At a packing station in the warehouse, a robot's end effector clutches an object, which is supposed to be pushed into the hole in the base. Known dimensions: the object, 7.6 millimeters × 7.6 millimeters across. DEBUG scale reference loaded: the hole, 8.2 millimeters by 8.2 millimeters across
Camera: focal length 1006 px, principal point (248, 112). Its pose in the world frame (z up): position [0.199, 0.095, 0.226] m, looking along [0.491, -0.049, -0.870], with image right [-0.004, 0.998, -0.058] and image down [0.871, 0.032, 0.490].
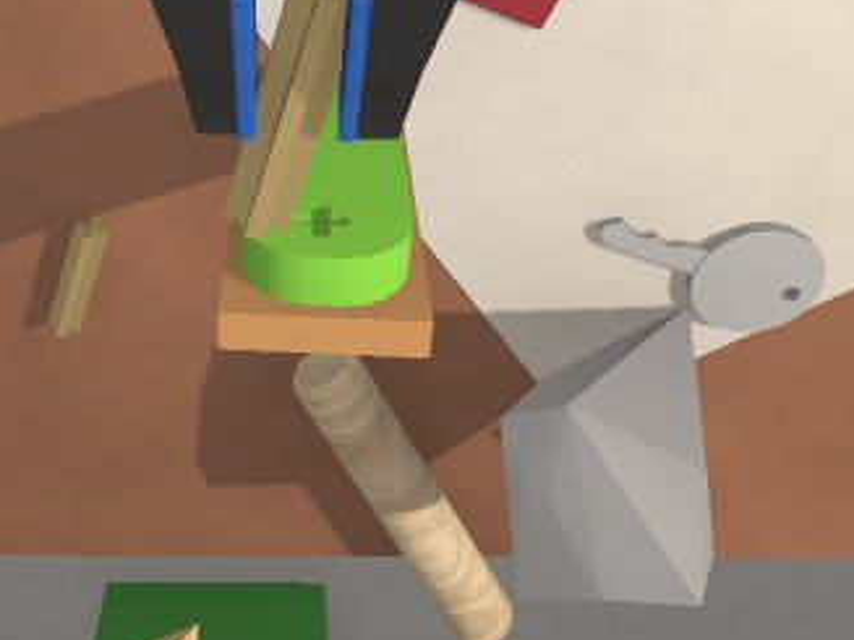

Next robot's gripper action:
Swing the object's tail end 14° left, pivoting on its tip. Move the object 0.85 cm right and 2.99 cm to the far side. Then push it straight in.

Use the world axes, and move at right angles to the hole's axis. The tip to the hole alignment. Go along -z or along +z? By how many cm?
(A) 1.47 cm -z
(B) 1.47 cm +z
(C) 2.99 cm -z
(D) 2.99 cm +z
C

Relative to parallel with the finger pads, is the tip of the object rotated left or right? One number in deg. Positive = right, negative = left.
-14

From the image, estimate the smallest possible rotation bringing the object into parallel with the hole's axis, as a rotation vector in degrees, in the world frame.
[0, 0, 14]

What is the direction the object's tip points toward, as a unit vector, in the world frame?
[0.97, -0.24, 0.00]

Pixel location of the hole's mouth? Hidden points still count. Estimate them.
(321, 219)

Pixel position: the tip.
(255, 219)

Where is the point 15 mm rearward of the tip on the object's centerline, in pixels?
(289, 109)

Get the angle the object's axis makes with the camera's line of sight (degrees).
55

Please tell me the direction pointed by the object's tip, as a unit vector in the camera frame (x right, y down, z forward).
[-0.24, 0.84, 0.49]

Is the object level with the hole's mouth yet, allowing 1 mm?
No

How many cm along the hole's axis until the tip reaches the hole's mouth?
2.10 cm

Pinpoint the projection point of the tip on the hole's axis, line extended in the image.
(326, 97)

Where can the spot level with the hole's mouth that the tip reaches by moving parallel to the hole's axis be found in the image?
(254, 356)
